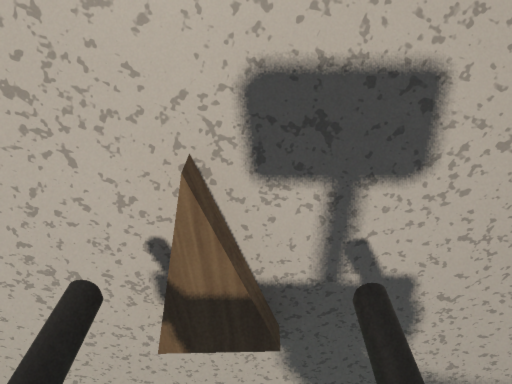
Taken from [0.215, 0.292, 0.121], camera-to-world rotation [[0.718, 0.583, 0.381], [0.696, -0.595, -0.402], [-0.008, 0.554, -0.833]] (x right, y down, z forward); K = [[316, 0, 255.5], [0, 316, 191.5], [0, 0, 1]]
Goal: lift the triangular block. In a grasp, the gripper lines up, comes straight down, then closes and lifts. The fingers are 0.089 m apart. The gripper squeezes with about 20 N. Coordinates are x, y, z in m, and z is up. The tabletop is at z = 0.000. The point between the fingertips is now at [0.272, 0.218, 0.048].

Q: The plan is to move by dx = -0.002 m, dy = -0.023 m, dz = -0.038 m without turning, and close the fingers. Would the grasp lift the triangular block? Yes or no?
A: Yes

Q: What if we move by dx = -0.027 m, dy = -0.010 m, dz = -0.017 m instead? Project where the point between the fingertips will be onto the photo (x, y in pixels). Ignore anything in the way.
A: [160, 235]
